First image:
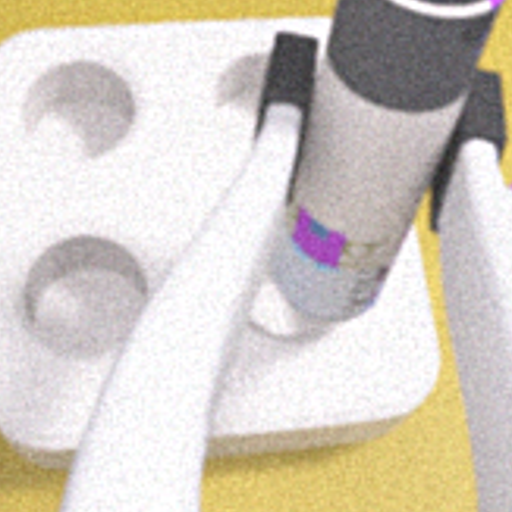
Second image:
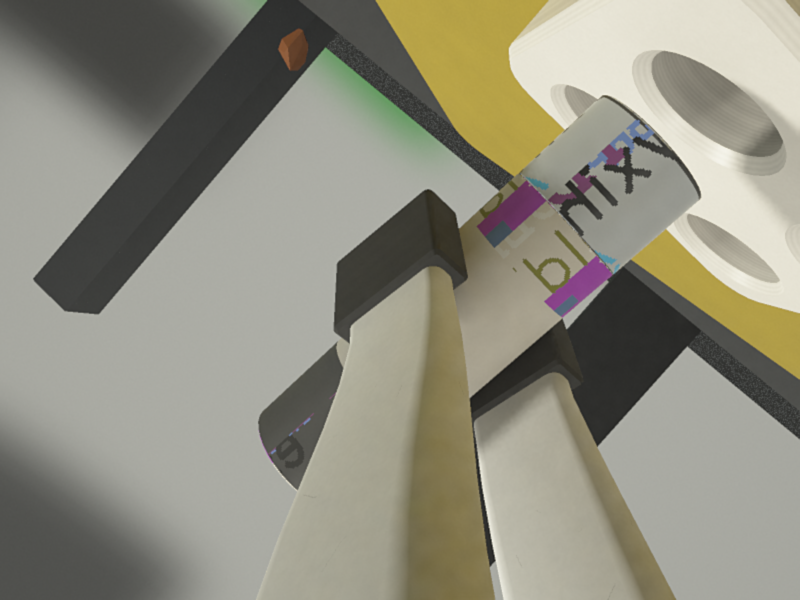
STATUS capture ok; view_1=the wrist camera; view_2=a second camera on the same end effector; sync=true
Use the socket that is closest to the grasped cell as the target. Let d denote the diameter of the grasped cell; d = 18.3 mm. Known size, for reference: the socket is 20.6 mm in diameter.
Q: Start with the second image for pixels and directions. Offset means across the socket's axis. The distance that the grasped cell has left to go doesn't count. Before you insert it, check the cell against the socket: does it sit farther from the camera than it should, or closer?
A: Closer
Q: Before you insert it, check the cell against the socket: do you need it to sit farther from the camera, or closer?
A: Farther
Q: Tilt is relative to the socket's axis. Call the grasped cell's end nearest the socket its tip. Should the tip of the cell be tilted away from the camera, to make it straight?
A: Yes
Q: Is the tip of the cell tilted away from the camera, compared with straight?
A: No
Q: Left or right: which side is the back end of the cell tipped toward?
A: Left
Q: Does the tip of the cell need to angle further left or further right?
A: Further left
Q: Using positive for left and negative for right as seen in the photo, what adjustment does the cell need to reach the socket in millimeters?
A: -3 mm
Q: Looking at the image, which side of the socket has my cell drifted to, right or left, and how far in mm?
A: Left, 3 mm
